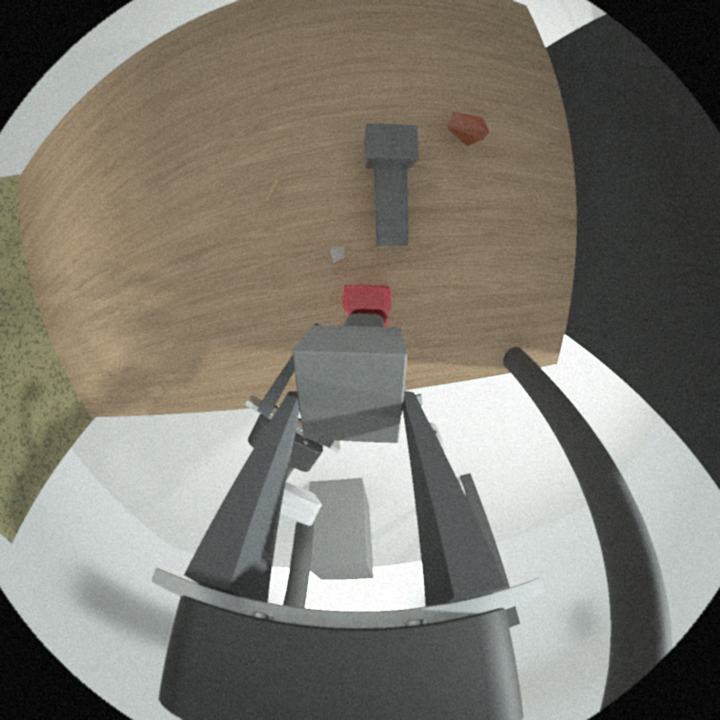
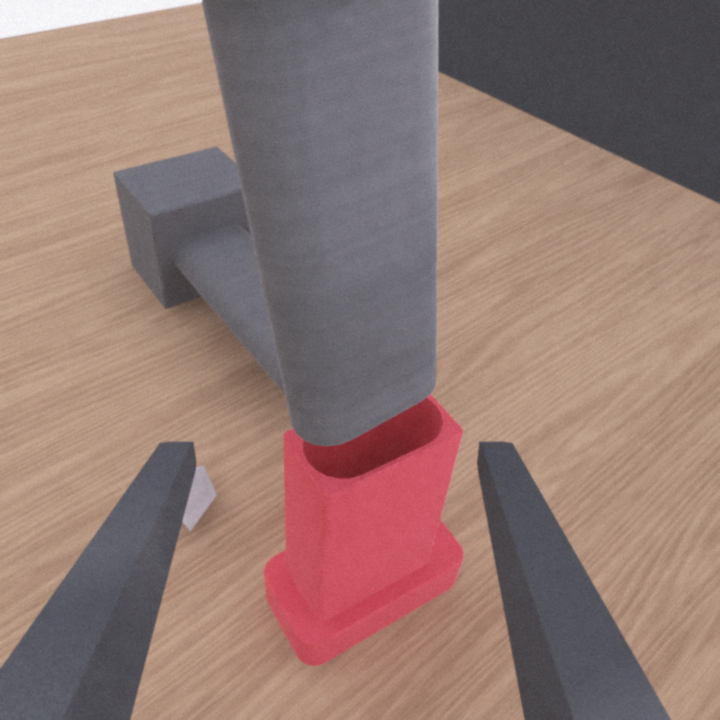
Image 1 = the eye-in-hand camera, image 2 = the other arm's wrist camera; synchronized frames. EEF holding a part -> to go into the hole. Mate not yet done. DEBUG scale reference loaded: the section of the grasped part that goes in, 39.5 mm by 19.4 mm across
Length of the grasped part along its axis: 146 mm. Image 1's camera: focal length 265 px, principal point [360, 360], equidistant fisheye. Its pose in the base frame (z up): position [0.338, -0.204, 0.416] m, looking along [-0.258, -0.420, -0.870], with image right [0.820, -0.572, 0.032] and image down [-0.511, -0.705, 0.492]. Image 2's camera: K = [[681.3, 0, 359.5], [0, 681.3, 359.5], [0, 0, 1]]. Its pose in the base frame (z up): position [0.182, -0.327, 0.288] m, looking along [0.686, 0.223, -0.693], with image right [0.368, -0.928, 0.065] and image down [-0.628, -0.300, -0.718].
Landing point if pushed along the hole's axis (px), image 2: [360, 438]
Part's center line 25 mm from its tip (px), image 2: [357, 318]
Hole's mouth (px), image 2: [374, 431]
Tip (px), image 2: [364, 396]
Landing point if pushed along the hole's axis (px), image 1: [363, 317]
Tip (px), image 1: [364, 323]
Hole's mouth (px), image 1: [368, 317]

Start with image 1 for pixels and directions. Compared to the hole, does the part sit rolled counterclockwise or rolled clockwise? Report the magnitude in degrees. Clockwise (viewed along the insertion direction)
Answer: Counterclockwise, 2 degrees

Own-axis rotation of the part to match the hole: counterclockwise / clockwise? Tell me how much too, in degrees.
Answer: Clockwise, 2 degrees
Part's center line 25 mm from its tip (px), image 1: [363, 330]
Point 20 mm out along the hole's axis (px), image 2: [381, 379]
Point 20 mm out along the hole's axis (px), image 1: [369, 324]

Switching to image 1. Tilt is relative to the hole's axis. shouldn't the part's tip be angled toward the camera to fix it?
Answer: yes

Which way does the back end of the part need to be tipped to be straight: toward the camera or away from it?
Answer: The back end needs to be tipped away from the camera.

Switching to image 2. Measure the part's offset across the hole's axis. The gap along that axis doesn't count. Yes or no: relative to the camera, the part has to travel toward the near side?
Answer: No

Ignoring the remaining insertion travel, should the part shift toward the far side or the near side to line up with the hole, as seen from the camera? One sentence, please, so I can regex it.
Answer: It should shift toward the far side.
